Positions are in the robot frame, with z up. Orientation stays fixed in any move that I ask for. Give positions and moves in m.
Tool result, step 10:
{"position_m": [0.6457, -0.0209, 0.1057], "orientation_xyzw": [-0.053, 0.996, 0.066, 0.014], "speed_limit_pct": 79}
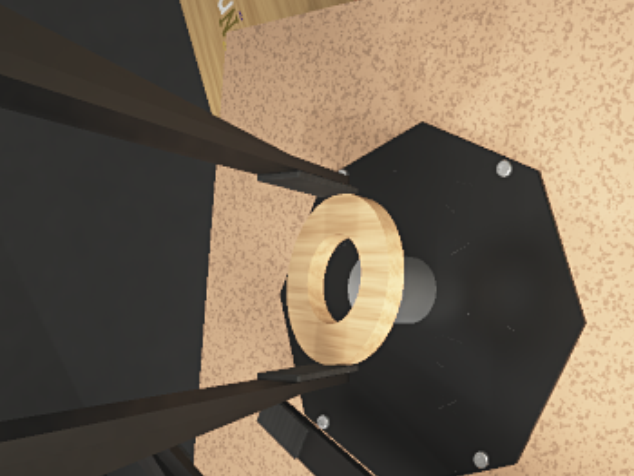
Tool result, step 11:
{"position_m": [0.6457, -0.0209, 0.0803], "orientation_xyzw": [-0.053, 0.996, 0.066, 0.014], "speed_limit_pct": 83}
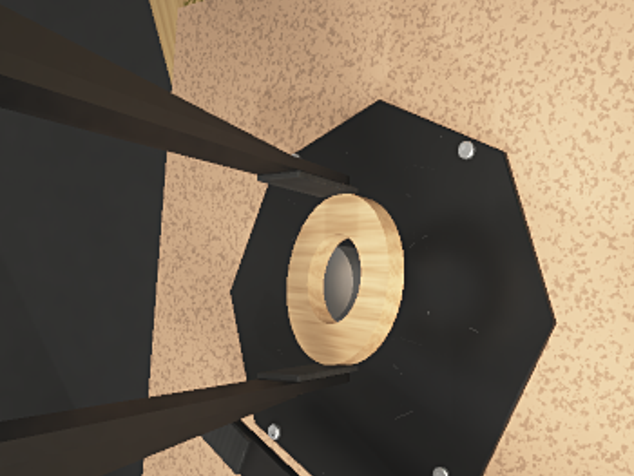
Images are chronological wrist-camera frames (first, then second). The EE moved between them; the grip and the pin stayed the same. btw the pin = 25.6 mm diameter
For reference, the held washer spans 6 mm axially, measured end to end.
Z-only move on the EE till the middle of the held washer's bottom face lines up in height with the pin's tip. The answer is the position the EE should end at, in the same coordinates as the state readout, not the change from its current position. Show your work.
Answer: Now at [0.6457, -0.0209, 0.0803]
Move by [0.0000, 0.0000, -0.0061]
x: 0.6457 + 0.0000 = 0.6457
y: -0.0209 + 0.0000 = -0.0209
z: 0.0803 - 0.0061 = 0.0742
=> [0.6457, -0.0209, 0.0742]
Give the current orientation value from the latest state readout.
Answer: [-0.053, 0.996, 0.066, 0.014]
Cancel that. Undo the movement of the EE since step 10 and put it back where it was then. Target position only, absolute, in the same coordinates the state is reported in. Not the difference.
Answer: [0.6457, -0.0209, 0.1057]
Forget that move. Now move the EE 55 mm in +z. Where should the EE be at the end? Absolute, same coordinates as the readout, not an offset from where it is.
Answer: [0.6457, -0.0209, 0.1353]
